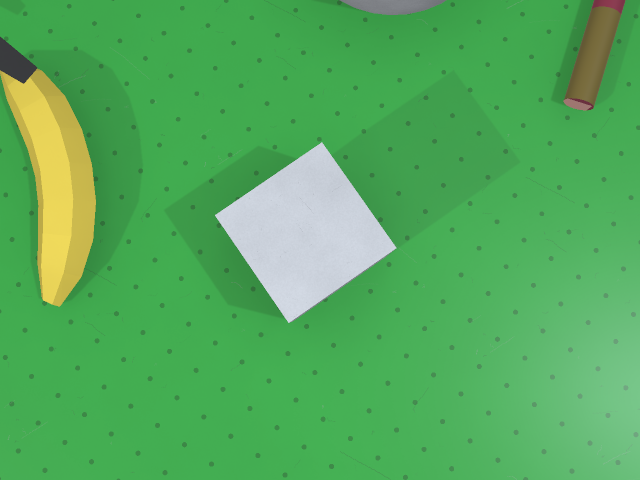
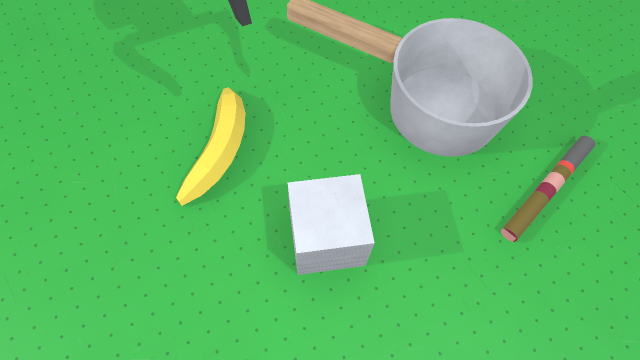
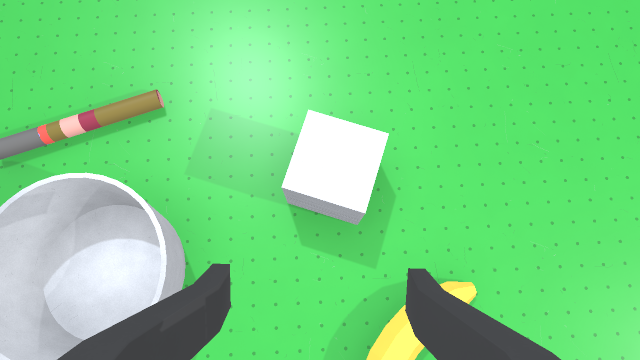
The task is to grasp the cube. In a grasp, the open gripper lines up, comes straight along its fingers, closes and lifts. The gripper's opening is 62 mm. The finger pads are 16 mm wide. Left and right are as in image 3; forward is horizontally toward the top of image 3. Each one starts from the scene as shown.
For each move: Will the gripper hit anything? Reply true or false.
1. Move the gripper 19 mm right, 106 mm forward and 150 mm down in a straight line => true
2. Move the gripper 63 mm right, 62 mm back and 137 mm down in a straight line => false
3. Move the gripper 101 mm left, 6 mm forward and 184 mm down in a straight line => true
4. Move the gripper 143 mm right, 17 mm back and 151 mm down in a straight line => false
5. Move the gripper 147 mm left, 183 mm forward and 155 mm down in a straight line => false
